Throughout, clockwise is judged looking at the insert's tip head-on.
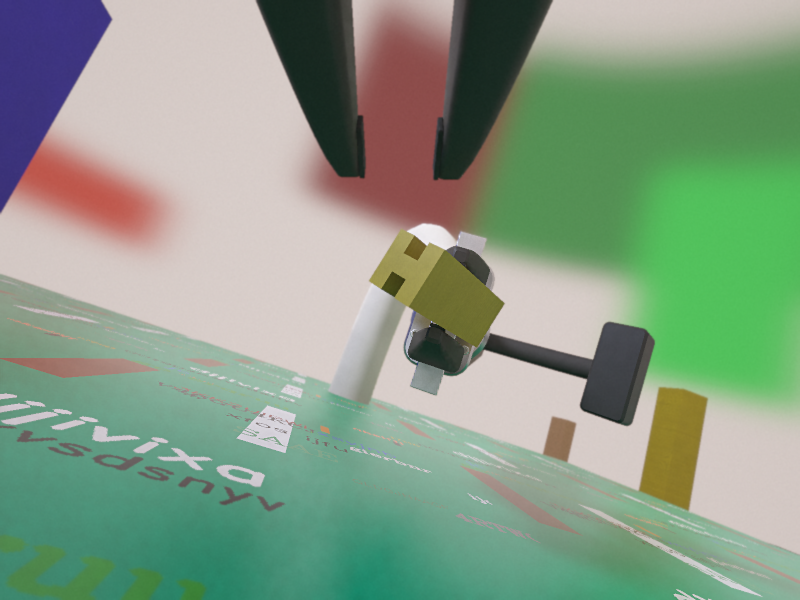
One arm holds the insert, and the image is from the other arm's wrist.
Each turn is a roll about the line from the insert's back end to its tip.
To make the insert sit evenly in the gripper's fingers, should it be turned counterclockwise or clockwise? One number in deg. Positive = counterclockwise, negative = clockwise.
15

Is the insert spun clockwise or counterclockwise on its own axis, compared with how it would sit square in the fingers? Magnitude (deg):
15° clockwise

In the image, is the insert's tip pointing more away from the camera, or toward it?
Toward
